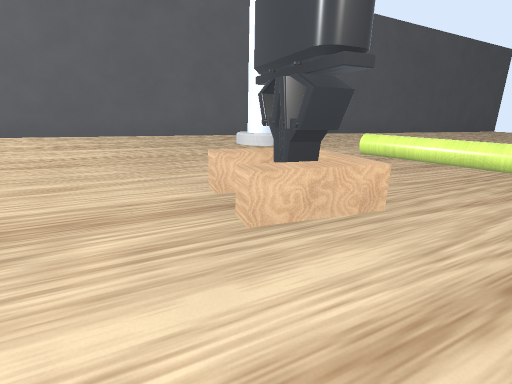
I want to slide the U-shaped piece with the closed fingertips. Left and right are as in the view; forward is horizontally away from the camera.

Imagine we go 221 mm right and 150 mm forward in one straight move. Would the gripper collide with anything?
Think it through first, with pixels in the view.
Path of the gripper's tip: (295, 163) to (465, 146)
Height above the table: 23 mm to 23 mm
After 9 mm, a finger hits the U-shaped piece at (320, 162).
Answer: Yes.
